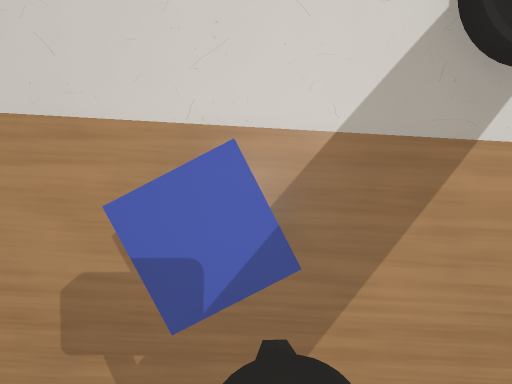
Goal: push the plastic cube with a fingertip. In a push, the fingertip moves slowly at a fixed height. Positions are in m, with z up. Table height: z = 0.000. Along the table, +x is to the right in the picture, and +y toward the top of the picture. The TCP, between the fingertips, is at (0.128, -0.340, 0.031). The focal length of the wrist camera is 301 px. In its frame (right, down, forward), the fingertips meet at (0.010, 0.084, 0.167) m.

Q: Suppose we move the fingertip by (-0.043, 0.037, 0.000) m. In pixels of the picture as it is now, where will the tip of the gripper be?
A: (195, 277)

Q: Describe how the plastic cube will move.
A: It slides, and turns clockwise by about 20° (seen from above).
